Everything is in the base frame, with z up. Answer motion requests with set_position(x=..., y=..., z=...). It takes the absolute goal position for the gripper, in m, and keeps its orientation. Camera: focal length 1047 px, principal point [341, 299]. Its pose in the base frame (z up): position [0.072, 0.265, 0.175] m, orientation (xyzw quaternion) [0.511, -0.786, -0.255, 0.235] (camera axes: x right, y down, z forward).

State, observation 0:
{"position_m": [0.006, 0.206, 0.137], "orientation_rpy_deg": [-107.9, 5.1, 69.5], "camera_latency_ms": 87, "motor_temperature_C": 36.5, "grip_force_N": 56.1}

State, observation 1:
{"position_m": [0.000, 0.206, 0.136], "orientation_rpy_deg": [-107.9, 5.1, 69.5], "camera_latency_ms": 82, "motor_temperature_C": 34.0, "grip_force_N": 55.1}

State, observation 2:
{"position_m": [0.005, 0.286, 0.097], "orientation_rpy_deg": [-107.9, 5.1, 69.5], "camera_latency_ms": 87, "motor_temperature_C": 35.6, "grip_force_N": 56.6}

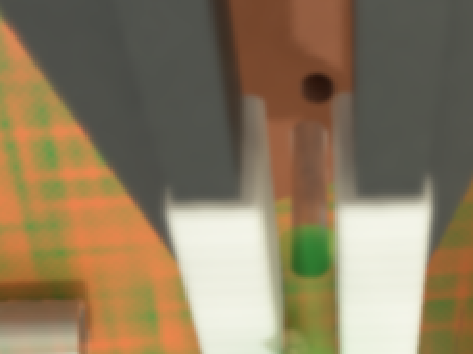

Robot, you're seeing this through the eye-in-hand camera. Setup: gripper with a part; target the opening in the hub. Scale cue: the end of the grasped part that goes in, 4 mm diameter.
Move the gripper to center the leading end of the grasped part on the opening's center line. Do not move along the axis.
set_position(x=0.004, y=0.286, z=0.097)
